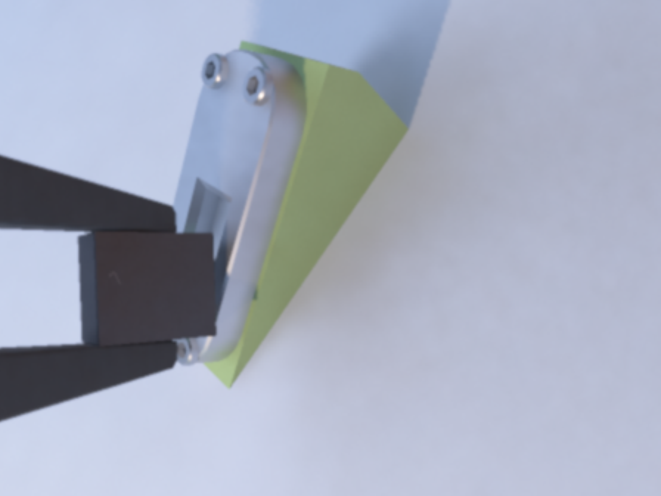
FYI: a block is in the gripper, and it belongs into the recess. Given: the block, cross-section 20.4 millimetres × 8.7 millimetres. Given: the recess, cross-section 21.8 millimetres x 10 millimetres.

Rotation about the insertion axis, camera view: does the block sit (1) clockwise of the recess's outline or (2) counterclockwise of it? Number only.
2

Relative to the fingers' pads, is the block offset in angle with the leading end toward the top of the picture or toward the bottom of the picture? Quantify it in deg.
2° up

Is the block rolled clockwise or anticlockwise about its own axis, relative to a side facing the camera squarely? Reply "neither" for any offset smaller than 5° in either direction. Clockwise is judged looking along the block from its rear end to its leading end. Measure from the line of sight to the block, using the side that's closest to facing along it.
neither

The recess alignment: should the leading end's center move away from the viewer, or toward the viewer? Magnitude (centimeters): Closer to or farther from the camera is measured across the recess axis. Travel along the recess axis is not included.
0.64 cm away

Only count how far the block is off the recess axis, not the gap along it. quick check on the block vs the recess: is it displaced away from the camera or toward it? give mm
toward the camera, 6.4 mm

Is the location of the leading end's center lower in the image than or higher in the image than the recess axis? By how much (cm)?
0.83 cm lower

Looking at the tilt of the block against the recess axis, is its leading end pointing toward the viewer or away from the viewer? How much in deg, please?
4° toward

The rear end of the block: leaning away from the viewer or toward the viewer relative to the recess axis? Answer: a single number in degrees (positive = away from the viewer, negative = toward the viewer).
4

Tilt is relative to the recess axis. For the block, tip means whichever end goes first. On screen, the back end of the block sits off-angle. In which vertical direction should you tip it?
Up

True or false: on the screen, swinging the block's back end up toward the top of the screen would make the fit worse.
False

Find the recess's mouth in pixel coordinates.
(198, 244)

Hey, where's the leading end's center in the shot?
(204, 284)

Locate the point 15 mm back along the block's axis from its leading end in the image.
(137, 287)

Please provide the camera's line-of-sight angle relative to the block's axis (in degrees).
59

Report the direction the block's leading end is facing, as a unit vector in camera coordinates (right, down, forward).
[0.87, -0.04, 0.48]

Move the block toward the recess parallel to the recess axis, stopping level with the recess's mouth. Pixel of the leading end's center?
(215, 284)

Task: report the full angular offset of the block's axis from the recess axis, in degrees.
5
